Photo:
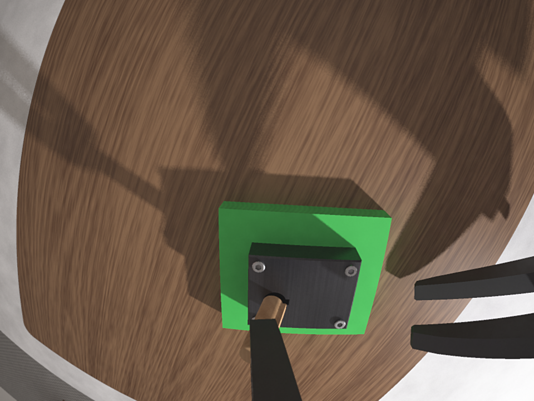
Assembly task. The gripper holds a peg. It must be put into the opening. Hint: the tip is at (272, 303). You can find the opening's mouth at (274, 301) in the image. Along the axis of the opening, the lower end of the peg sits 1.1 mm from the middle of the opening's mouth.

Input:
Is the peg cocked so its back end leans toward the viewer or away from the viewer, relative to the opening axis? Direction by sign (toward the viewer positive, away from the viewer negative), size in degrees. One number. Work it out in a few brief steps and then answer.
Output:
Tip at (272, 303)
10 mm back along its center line: (268, 314)
If it were straight, that would be at (271, 314)
The difference has a component of 0.2 px away from the viewer
At about 1.46 px/mm, that's 0.2 / 1.46 = 0.1 mm
Its back end leans asin(0.1 / 10) = 1° that way, so its tip points toward the viewer
Answer: -1

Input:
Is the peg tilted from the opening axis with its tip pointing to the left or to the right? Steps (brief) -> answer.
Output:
Tip at (272, 303)
10 mm back along its center line: (268, 314)
If it were straight, that would be at (271, 314)
The difference has a component of 3.6 px to the left
At about 1.93 px/mm, that's 3.6 / 1.93 = 1.9 mm
Its back end leans asin(1.9 / 10) = 11° that way, so its tip points to the right
Answer: Right

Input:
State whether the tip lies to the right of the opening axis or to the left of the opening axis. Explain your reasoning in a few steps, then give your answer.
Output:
Tip at (272, 303), opening at (274, 301)
Gap along the axis ≈ 1.1 mm
Pushed straight in, it lands at (272, 302)
Its miss has a component of 1.6 px to the left
Scale that way ≈ 1.82 px/mm
Offset = 1.6 / 1.82 = 0.9 mm
Answer: Left
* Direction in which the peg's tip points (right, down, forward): [0.25, -0.27, 0.93]
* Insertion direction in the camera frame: [0.06, -0.28, 0.96]
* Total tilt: 11°
